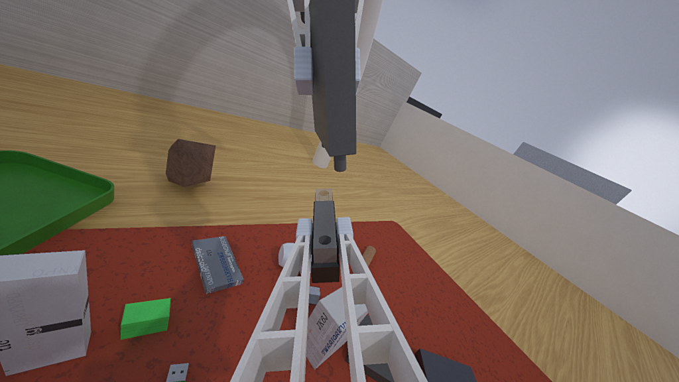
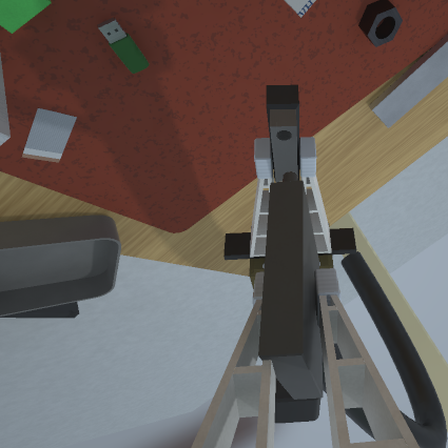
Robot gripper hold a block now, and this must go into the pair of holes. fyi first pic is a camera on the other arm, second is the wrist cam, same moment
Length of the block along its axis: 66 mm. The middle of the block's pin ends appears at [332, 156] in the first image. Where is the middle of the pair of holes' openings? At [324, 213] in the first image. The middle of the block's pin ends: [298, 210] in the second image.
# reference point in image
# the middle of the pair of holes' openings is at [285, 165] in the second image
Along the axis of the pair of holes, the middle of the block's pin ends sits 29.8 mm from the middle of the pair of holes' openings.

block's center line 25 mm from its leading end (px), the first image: [329, 106]
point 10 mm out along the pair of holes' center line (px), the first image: [323, 198]
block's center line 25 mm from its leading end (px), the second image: [298, 263]
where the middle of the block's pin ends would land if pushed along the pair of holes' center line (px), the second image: [295, 153]
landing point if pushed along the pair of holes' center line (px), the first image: [332, 203]

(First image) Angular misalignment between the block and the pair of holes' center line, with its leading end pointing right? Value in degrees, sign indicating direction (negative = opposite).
3

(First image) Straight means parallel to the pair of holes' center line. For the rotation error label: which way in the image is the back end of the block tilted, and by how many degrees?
Left, 3°

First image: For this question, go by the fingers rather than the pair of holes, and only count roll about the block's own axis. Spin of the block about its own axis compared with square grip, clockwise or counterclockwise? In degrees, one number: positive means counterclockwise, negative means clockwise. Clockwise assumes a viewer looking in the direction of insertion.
7

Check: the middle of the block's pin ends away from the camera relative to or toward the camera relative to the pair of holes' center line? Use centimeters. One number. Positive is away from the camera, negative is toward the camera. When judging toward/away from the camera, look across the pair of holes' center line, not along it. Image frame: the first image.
0.93

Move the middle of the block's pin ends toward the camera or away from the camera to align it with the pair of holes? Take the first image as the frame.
toward

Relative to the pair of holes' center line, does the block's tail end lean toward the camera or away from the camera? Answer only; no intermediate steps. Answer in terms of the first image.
away

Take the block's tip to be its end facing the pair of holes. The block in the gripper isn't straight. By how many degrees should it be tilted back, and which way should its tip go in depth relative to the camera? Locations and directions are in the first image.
7°, tip away from the camera

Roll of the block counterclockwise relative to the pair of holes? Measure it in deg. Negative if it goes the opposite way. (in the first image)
8

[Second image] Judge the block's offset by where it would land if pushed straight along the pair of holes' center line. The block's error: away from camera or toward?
Toward the camera.

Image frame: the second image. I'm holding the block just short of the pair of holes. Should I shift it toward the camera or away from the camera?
I should shift it away from the camera.
